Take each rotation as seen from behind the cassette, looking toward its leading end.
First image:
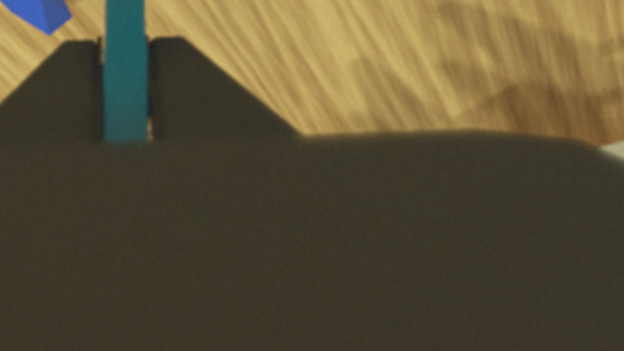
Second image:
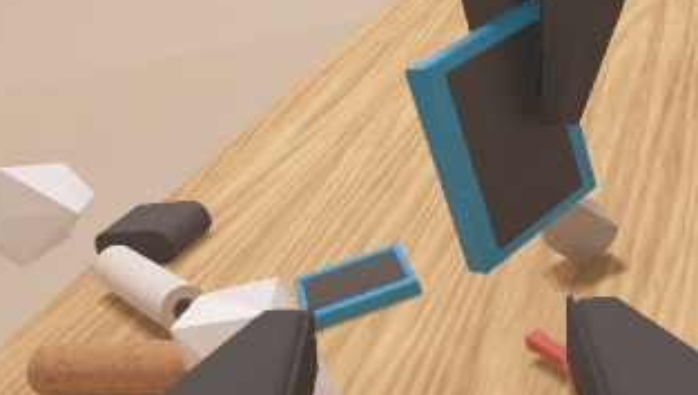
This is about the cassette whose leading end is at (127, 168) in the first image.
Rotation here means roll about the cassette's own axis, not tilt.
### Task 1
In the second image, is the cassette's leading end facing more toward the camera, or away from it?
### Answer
toward
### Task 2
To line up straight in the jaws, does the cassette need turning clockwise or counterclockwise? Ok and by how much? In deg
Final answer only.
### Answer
2 degrees counterclockwise
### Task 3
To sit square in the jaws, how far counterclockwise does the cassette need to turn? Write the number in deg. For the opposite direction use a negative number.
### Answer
2
